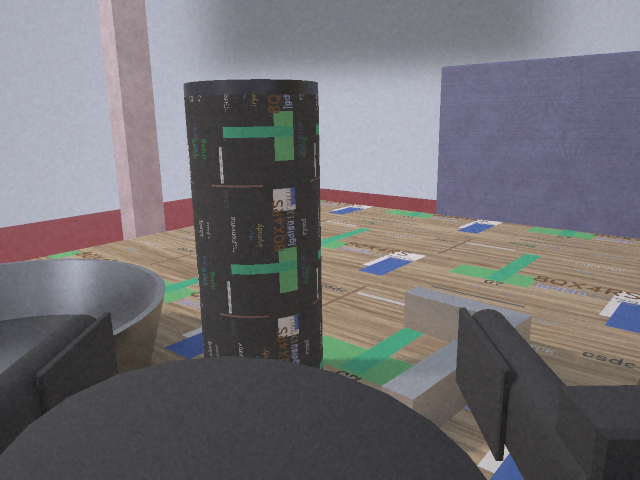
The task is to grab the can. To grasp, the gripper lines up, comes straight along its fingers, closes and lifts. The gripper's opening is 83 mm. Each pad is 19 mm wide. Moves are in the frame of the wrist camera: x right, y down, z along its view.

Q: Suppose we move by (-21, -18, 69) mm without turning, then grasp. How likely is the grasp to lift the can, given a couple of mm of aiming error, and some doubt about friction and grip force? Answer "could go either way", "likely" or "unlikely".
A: unlikely

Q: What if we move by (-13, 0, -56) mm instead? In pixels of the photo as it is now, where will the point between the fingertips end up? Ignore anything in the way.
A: (155, 436)

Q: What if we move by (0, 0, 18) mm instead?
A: (290, 333)

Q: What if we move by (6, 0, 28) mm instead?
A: (313, 326)

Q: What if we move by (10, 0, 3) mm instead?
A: (325, 344)
